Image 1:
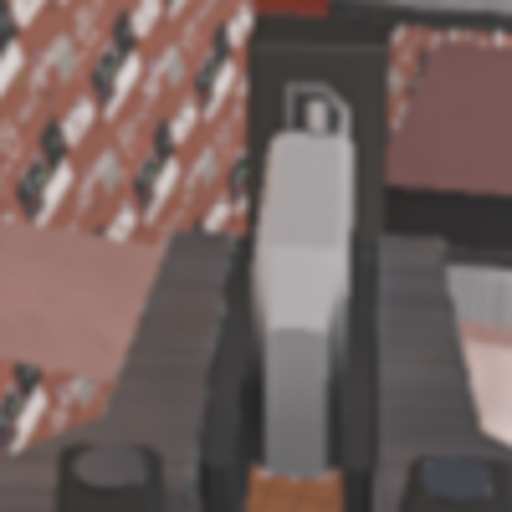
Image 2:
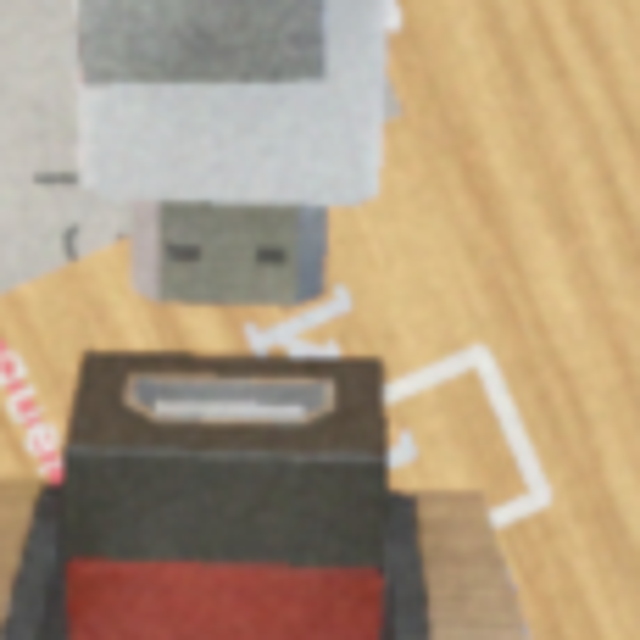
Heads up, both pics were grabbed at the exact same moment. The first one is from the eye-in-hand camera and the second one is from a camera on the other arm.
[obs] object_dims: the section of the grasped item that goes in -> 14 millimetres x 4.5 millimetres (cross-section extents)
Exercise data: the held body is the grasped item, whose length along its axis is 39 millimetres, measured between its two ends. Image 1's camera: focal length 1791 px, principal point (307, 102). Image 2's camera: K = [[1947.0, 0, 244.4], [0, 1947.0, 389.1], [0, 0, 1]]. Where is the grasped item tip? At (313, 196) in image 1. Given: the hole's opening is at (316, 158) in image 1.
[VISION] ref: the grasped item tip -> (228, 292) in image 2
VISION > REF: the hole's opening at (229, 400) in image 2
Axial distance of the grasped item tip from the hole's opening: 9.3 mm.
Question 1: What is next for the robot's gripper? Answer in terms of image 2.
It's lined up and straight, so slide it straight in.
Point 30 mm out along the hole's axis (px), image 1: (305, 294)
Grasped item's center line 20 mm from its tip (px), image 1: (305, 291)
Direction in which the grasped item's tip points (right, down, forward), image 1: [0.04, -0.36, 0.93]
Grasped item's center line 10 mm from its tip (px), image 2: (230, 167)
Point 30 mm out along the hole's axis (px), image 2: (233, 22)
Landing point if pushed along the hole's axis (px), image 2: (227, 399)
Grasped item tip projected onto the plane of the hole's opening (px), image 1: (316, 159)
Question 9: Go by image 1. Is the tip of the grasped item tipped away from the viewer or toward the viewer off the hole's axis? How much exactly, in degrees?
0°
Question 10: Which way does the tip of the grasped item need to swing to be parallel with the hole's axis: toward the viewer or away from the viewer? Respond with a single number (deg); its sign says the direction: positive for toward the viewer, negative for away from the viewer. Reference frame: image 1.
0
